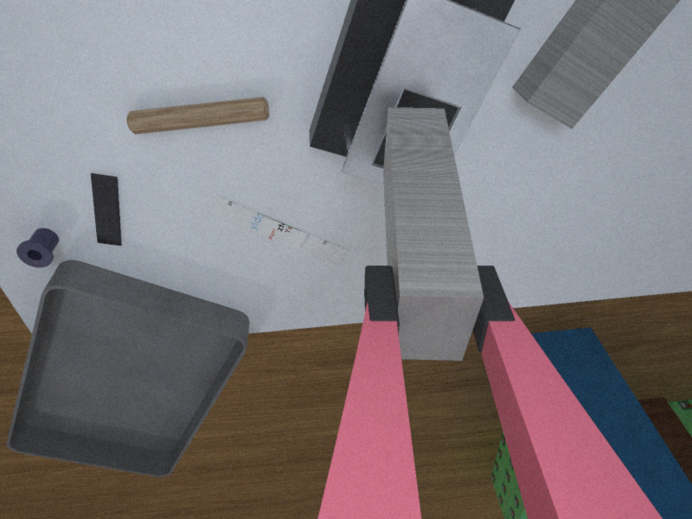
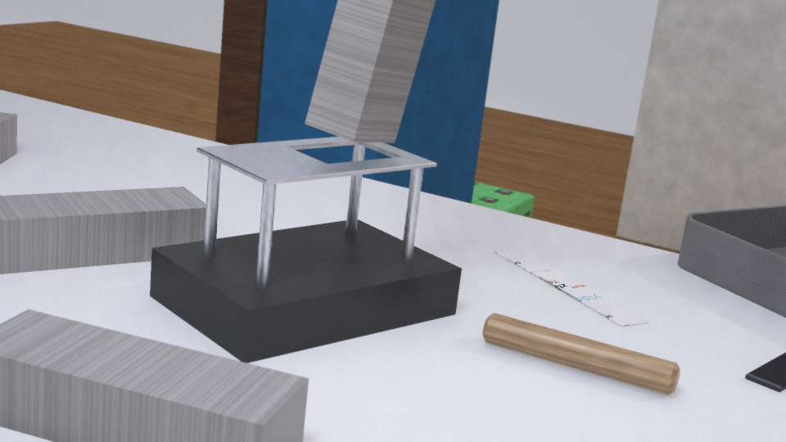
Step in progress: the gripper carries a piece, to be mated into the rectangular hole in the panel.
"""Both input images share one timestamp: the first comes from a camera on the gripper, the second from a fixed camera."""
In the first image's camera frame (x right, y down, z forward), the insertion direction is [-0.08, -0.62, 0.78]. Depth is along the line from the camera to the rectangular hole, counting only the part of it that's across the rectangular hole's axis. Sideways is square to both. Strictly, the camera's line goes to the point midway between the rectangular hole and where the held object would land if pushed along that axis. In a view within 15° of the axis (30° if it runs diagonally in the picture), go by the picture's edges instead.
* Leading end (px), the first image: (412, 142)
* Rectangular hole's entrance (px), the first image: (414, 136)
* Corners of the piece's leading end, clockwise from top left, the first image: (388, 107), (444, 108), (433, 173), (383, 172)
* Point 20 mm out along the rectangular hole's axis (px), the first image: (423, 156)
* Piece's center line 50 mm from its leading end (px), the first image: (420, 216)
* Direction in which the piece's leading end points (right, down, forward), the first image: [0.03, -0.74, 0.68]
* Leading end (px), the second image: (350, 133)
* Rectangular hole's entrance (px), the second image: (344, 151)
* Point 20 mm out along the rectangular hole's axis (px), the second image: (349, 104)
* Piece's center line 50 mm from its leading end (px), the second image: (383, 15)
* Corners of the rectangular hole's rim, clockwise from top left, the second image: (288, 146), (359, 140), (399, 156), (328, 163)
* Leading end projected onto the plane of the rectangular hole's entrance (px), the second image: (348, 153)
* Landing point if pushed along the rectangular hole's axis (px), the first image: (408, 134)
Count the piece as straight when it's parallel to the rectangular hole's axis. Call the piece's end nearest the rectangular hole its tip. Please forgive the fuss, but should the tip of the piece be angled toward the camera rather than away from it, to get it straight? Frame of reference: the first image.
No
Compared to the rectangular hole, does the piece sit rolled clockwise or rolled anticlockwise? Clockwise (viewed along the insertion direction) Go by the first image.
Anticlockwise
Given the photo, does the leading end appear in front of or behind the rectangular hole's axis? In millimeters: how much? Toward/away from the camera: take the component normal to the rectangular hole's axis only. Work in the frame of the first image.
In front, 3 mm
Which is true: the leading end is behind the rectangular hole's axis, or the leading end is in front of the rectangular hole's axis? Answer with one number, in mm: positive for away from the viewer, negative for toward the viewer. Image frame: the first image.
-3
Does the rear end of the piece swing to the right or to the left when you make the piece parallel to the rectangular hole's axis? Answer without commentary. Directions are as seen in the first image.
Right
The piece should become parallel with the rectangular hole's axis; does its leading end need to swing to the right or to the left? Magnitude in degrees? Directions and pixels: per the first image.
Left, 9 degrees
